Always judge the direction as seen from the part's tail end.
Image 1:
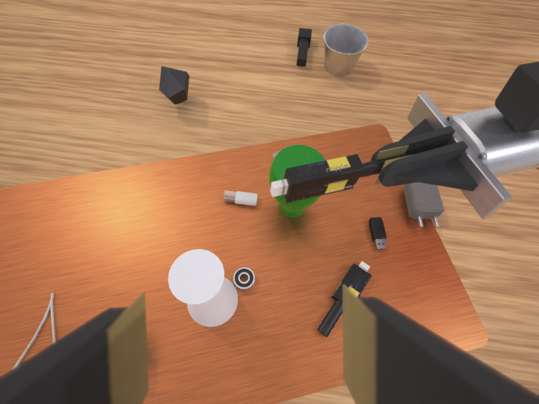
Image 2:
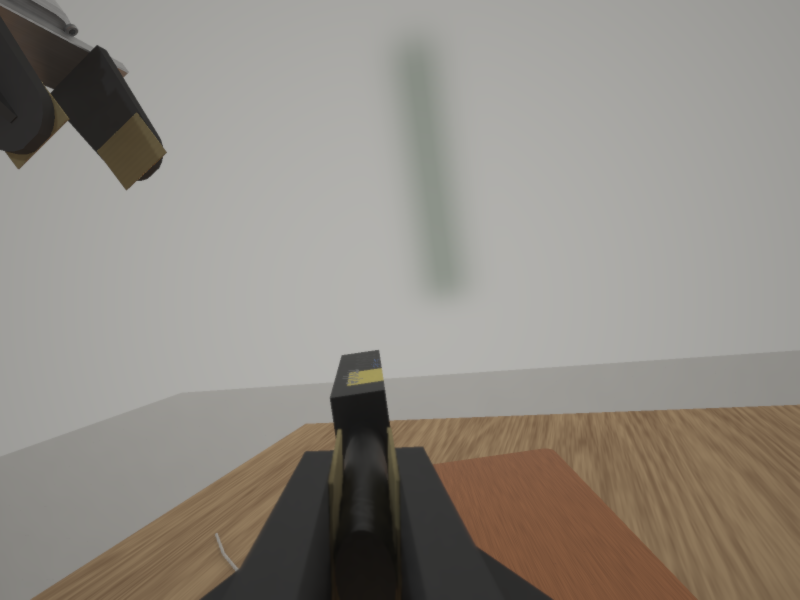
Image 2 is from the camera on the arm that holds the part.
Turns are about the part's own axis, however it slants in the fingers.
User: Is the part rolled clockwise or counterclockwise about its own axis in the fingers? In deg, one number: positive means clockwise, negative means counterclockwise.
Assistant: -6.8
